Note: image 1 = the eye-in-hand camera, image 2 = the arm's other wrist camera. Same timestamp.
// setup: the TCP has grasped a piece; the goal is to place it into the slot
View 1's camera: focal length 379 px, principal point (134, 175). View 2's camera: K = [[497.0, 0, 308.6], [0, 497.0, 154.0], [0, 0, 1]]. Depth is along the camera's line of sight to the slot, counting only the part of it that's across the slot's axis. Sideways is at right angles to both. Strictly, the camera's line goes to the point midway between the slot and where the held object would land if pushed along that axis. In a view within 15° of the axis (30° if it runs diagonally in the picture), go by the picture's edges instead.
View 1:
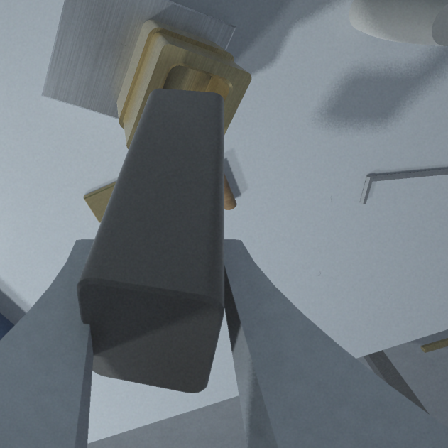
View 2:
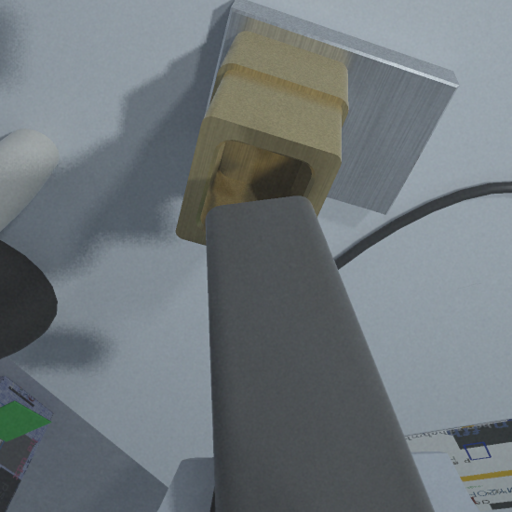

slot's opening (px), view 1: (187, 113)
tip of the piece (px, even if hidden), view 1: (183, 132)
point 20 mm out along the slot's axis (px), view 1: (198, 132)
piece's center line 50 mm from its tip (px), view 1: (165, 234)
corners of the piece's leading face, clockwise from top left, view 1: (151, 88), (223, 94), (212, 172), (149, 165)
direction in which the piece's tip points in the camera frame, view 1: [0.19, -0.58, 0.79]
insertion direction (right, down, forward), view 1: [-0.07, -0.48, 0.87]
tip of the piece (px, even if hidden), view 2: (262, 255)
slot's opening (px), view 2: (253, 199)
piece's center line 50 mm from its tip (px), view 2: (302, 453)
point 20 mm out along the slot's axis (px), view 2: (240, 251)
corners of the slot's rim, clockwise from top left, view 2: (221, 139), (315, 168), (280, 251), (197, 228)
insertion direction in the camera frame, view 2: [0.06, -0.56, 0.83]
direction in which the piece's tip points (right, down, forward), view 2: [-0.20, -0.43, 0.88]
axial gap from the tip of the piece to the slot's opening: 20.7 mm
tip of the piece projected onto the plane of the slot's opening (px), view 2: (272, 201)
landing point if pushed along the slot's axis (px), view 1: (173, 112)
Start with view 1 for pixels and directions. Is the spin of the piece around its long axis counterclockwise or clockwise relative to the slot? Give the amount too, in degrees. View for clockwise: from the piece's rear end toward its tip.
counterclockwise, 19 degrees
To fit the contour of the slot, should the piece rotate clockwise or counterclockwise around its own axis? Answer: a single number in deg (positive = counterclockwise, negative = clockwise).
-19
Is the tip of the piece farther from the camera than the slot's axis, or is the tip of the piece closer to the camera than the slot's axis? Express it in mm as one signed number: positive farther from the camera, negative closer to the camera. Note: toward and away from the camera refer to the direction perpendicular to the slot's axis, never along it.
-3.0
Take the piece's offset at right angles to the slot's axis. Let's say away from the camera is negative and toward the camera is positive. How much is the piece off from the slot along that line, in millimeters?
+3.0 mm
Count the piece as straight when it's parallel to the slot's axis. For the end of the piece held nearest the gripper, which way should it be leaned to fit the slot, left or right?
right
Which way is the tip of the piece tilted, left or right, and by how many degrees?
Right, 17 degrees
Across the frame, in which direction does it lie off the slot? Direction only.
left
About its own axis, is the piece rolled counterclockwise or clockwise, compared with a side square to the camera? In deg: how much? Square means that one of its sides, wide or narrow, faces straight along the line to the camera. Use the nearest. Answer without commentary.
counterclockwise, 4 degrees
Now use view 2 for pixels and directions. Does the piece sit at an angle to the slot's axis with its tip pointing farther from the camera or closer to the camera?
farther
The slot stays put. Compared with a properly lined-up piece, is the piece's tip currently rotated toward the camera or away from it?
The tip is rotated 11° away from the camera.
